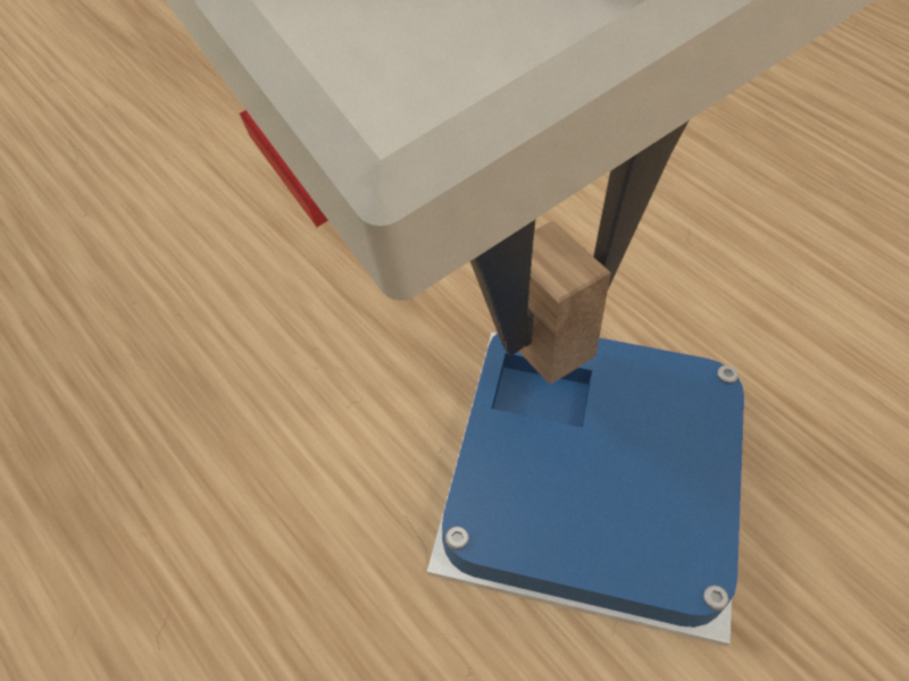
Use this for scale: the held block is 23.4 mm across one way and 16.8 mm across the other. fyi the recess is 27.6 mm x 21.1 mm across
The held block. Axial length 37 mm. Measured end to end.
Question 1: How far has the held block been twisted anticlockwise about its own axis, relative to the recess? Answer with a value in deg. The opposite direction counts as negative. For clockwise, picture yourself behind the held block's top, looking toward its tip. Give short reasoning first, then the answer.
Across its tip, its midline runs from [526, 357] to [568, 332]
Matched to the recess, that would run from [542, 366] to [551, 324]
So it's rolled about 42° clockwise
Answer: -42
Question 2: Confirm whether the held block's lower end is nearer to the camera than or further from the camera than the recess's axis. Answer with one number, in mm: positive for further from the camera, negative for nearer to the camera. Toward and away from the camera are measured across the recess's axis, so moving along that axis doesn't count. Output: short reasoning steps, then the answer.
Tip at [547, 345], recess at [542, 389]
Gap along the axis ≈ 16.7 mm
Pushed straight in, it lands at [542, 376]
Its miss has a component of 12.1 px further from the camera
Scale that way ≈ 2.72 px/mm
Offset = 12.1 / 2.72 = 4.4 mm
Answer: 4.4
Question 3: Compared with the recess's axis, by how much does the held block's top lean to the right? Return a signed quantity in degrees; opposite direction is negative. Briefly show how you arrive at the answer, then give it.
Tip at [547, 345]
30 mm back along its center line: [553, 276]
If it were straight, that would be at [558, 278]
The difference has a component of 4.6 px to the left
At about 3.85 px/mm, that's 4.6 / 3.85 = 1.2 mm
Its top leans asin(1.2 / 30) = 2° that way, so its tip points to the right
Answer: -2
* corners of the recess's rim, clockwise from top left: [505, 352], [592, 370], [582, 427], [491, 408]
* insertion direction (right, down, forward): [0.00, 0.59, 0.81]
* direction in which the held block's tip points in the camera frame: [0.03, 0.61, 0.79]
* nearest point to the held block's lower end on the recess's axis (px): [547, 357]
